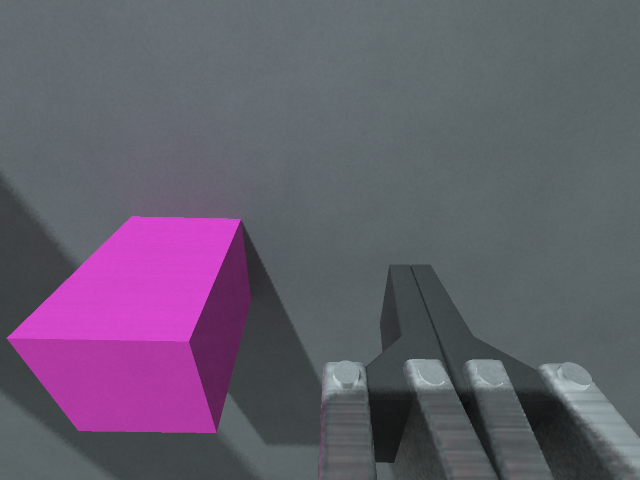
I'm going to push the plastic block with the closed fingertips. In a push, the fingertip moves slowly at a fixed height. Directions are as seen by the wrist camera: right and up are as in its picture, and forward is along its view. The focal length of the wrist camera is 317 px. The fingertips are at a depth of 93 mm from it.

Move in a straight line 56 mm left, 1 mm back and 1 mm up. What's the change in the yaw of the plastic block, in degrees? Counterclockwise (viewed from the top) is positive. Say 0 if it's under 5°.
0

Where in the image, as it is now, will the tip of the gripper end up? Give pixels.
(212, 293)

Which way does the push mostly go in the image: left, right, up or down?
left

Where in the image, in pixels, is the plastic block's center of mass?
(169, 312)

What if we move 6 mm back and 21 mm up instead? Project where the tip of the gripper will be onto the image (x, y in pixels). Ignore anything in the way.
(408, 223)

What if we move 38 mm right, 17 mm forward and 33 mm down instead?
(501, 383)
